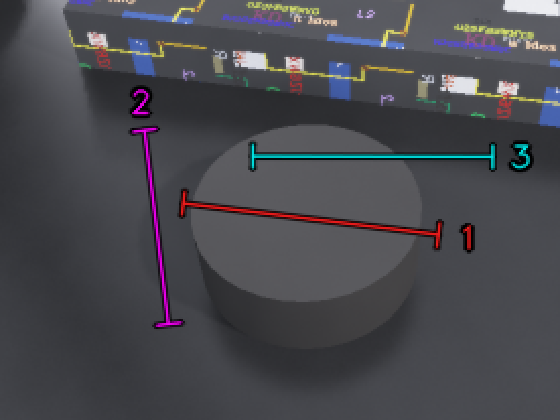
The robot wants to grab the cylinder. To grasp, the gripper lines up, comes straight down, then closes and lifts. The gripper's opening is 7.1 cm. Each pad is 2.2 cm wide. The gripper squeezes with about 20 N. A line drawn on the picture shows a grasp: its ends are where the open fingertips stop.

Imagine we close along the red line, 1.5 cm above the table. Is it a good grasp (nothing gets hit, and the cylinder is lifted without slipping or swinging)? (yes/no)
yes
